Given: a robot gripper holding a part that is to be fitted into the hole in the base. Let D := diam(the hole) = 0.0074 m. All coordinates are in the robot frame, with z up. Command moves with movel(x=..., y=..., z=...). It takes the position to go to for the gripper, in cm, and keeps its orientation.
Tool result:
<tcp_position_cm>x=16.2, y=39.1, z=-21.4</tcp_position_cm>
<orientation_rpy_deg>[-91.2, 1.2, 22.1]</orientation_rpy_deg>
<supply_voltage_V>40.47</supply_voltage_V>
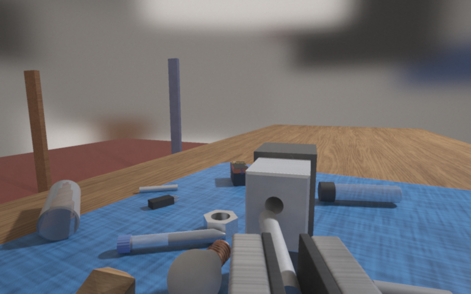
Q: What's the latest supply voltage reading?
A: 40.47 V
